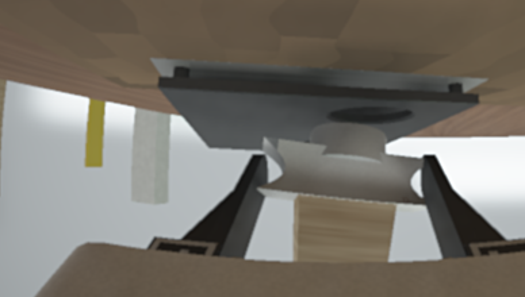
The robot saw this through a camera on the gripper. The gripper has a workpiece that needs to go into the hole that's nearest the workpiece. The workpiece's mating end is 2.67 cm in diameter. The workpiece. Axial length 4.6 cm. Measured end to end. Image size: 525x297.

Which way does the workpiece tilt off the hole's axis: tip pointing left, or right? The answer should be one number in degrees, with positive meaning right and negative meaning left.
4

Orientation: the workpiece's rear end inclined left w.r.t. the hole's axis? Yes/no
Yes

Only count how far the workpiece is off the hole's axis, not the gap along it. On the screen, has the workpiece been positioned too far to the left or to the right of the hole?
It has been positioned too far to the left.

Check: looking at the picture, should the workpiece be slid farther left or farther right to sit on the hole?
Farther right

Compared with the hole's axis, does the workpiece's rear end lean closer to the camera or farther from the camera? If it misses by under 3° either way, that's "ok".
Closer

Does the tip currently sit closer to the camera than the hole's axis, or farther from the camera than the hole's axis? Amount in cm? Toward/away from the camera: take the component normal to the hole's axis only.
Can't tell exactly from this view: probably between 0.00 cm and 1.10 cm farther. A closer look or another angle would help.

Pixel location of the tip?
(348, 134)

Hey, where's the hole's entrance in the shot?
(370, 116)

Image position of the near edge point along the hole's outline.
(371, 107)

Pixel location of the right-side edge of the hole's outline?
(412, 115)

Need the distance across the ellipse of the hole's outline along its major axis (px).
84

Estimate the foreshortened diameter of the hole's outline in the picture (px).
17

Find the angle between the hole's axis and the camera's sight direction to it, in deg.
79

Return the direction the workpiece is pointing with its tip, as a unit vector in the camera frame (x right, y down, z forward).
[0.07, -0.91, 0.40]

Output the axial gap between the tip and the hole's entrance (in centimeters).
0.60

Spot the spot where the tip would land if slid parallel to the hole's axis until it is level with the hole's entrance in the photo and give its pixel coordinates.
(348, 117)

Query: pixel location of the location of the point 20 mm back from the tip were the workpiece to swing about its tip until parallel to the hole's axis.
(349, 191)
